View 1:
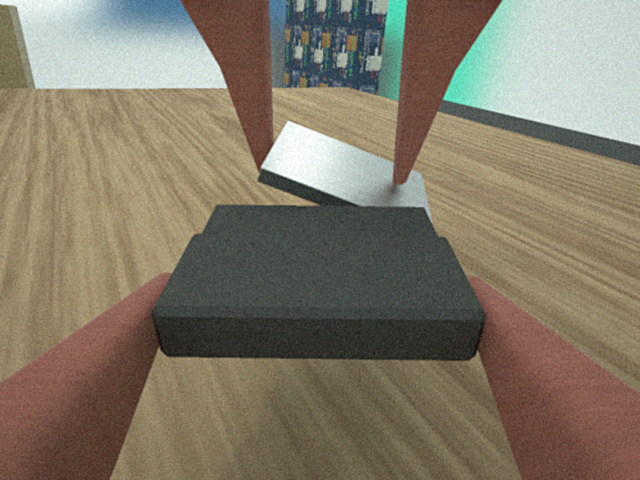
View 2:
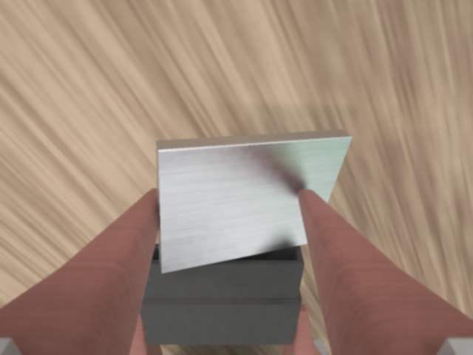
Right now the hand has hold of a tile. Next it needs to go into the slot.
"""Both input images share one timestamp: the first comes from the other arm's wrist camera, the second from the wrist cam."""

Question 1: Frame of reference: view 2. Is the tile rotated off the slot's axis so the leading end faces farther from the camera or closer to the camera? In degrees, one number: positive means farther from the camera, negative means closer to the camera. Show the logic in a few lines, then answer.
Leading end at (241, 251)
30 mm back along its center line: (255, 174)
If it were straight, that would be at (243, 171)
The difference has a component of 2.7 px closer to the camera
At about 2.01 px/mm, that's 2.7 / 2.01 = 1.3 mm
Its rear end leans asin(1.3 / 30) = 2° that way, so its leading end points farther from the camera
Answer: 2

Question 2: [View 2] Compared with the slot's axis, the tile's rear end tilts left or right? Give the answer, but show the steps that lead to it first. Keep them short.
Leading end at (241, 251)
30 mm back along its center line: (255, 174)
If it were straight, that would be at (243, 171)
The difference has a component of 11.9 px right
At about 3.77 px/mm, that's 11.9 / 3.77 = 3.2 mm
Its rear end leans asin(3.2 / 30) = 6° that way, so its leading end points left
Answer: Right

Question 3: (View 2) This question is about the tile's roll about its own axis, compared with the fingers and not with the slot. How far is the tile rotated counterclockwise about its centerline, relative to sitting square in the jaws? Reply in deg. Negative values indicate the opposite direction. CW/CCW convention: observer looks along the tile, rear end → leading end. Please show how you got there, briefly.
Across its leading end, its midline runs from (160, 267) to (308, 238)
Square in the fingers, that would run from (161, 245) to (318, 257)
So it's rolled about 19° counterclockwise
Answer: 19

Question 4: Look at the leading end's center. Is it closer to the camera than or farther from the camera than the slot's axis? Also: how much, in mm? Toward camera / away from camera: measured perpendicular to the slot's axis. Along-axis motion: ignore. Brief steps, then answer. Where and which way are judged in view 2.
View 2: leading end at (241, 251), slot at (219, 253)
View 1: leading end at (346, 207), slot at (320, 220)
Let g be the gap along the axis, d the offset away from view 2's camera, and s the offset to the right in view 2
s ≈ 7.1 mm
In view 2 it looks 0.2 mm out along the axis: 0.69 g + 0.72 d - 0.04 s = 0.2
In view 1 it looks 3.5 mm out along the axis: 0.46 g - 0.89 d - 0.01 s = 3.5
Solving: g = 3.2 mm, d = -2.4 mm
Answer: 2.4 mm closer

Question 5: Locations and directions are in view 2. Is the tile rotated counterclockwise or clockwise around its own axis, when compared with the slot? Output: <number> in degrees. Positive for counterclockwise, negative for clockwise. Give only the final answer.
19

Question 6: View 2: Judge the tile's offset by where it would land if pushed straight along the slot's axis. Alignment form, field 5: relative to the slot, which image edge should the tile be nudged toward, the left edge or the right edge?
Left edge
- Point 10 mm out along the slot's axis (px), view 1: (320, 204)
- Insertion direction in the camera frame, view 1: [-0.01, 0.50, -0.86]
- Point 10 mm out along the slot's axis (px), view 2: (218, 230)
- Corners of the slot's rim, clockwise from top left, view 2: (143, 247), (294, 247), (297, 259), (140, 258)
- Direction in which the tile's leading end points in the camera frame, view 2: [-0.12, 0.81, 0.57]
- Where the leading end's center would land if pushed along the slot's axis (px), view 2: (240, 258)
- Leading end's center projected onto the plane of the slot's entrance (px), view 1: (347, 213)

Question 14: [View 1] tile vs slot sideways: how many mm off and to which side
7.3 mm, right

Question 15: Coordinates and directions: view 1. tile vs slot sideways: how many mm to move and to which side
7.3 mm, left
